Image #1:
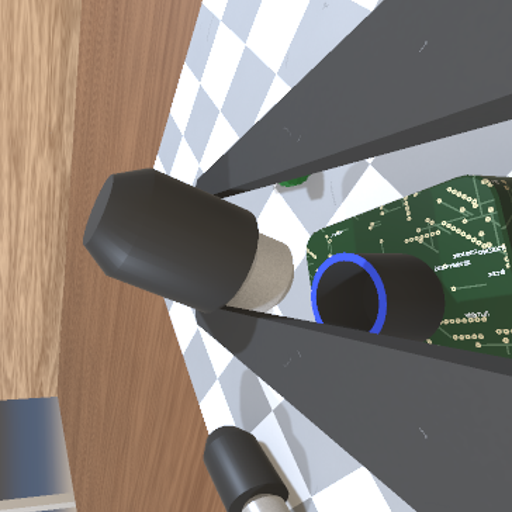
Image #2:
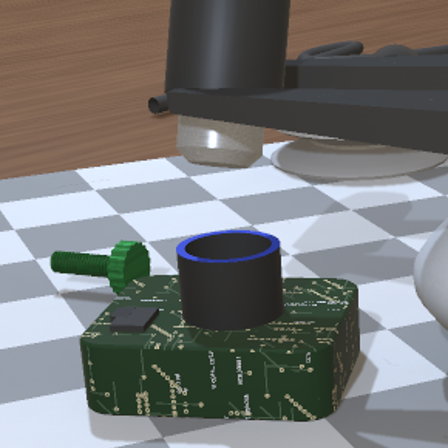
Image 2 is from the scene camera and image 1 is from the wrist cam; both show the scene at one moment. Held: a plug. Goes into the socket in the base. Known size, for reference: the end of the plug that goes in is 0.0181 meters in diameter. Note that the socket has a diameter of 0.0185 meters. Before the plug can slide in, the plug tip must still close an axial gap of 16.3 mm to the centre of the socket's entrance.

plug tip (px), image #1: [274, 282]
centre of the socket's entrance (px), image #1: [344, 300]
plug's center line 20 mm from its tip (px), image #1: [199, 251]
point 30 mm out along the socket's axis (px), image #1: [226, 302]
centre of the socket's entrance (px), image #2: [228, 245]
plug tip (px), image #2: [218, 164]
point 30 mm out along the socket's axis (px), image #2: [217, 105]
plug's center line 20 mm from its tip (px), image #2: [225, 69]
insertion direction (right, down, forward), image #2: [0.03, 0.92, 0.39]
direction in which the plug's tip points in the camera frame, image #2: [-0.08, 0.99, 0.06]
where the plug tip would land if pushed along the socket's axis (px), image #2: [224, 238]
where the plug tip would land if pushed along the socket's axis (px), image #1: [335, 281]
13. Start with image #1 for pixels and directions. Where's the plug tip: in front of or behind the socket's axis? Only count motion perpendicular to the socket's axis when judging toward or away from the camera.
behind
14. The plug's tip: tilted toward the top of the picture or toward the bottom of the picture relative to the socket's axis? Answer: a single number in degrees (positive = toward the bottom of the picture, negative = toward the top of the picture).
20.6
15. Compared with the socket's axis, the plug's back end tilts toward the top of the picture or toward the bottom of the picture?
up
